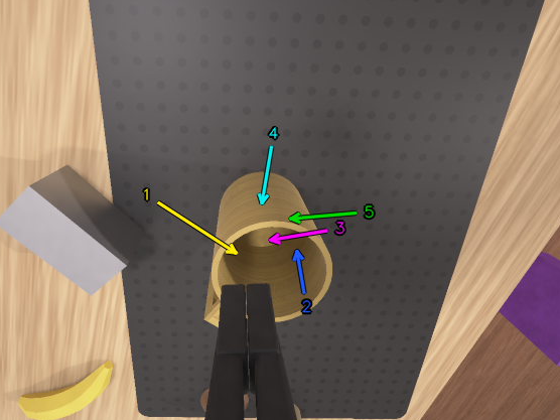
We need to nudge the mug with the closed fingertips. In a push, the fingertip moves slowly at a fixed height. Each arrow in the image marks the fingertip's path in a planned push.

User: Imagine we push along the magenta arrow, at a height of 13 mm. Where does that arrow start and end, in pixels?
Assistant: From [326, 230] to [270, 240]

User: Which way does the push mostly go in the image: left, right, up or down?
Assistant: left

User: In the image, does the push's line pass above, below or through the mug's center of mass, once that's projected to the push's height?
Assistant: Below it

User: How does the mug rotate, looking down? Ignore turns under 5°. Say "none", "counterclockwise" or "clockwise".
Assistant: clockwise
